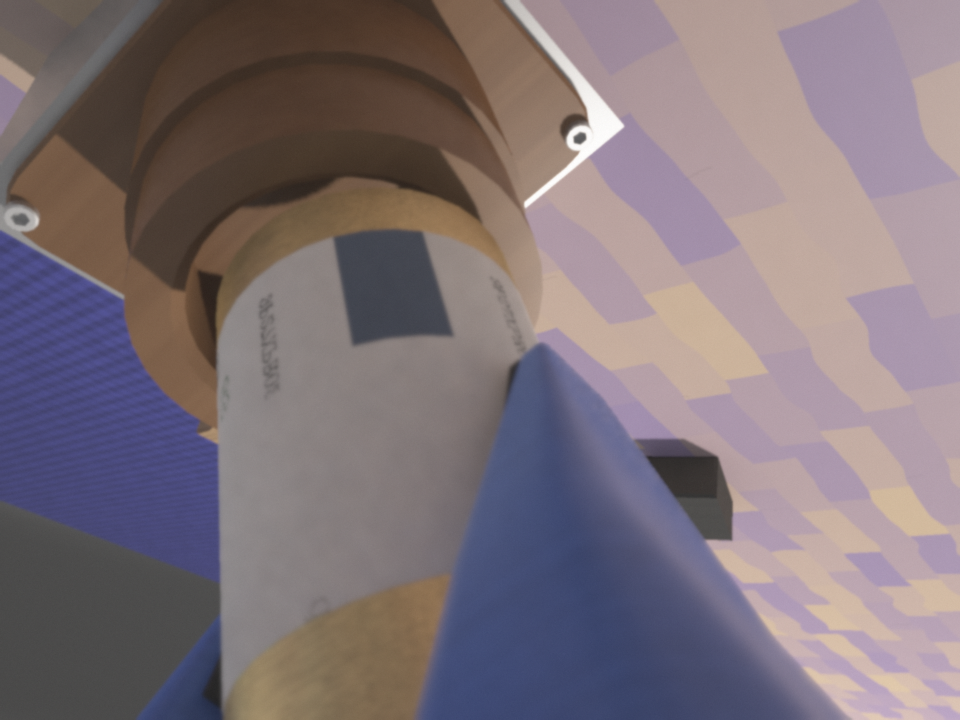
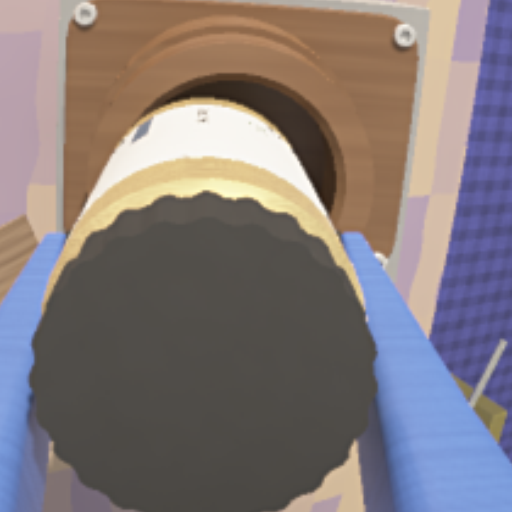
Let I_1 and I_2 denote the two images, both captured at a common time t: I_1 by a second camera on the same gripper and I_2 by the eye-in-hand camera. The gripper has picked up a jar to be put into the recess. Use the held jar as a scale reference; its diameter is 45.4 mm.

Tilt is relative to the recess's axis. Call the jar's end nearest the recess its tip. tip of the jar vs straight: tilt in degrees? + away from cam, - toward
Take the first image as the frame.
-2°
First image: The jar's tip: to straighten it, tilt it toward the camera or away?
Away, by 2°.
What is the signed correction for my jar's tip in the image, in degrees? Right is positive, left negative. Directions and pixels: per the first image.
2°
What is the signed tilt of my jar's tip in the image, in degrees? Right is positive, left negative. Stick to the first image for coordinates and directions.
-2°
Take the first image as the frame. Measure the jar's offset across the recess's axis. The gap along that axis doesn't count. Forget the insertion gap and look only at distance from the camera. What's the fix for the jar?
Move it away from the camera.
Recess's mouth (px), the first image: [344, 316]
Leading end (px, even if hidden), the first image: [367, 303]
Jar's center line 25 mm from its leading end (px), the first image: [391, 422]
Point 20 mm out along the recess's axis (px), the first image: [354, 404]
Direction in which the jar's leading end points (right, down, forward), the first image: [-0.22, -0.70, 0.68]
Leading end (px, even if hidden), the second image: [203, 196]
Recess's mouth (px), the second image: [231, 187]
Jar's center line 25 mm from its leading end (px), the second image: [203, 229]
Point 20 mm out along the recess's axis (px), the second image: [234, 215]
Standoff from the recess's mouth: 3.6 mm
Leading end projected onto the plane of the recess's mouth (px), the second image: [203, 192]
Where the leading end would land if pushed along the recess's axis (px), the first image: [365, 289]
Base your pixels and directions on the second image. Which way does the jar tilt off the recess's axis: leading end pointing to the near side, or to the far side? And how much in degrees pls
Far side, 3 deg
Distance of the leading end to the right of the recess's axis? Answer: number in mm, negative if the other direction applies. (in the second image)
-6.4
